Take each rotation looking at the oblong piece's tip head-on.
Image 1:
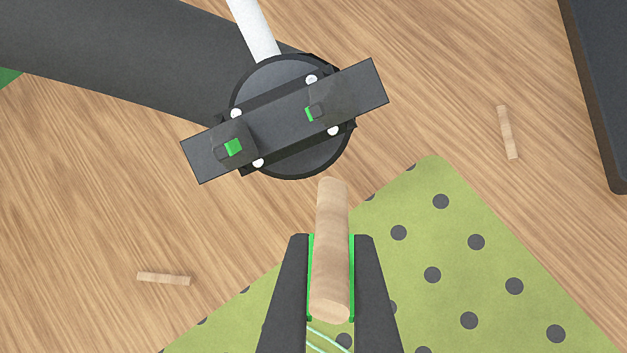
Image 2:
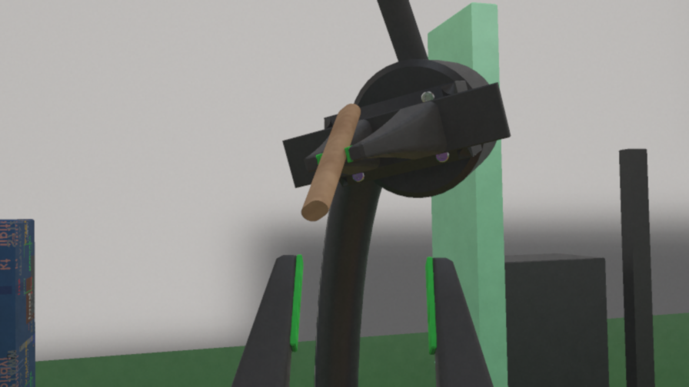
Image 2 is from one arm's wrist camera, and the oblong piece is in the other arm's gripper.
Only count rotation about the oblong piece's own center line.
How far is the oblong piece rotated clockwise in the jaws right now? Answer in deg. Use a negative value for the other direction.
-23
